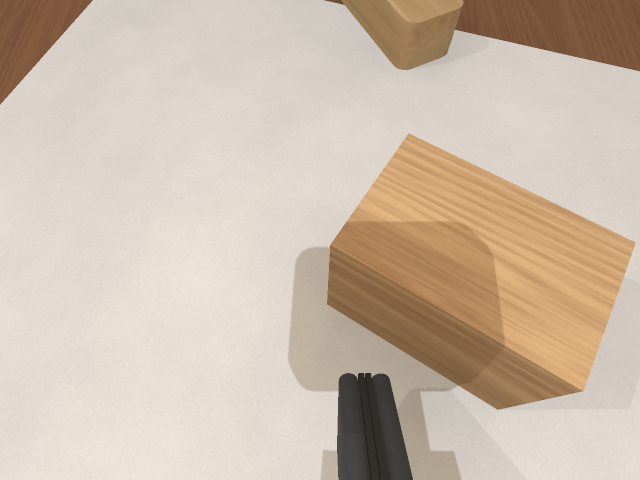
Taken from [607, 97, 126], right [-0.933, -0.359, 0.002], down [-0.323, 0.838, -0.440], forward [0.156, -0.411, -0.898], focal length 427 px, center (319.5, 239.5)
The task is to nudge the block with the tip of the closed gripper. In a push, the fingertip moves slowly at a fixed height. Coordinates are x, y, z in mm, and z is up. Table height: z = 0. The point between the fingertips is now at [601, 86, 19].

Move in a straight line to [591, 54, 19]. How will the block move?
It slides along with almost no turn.
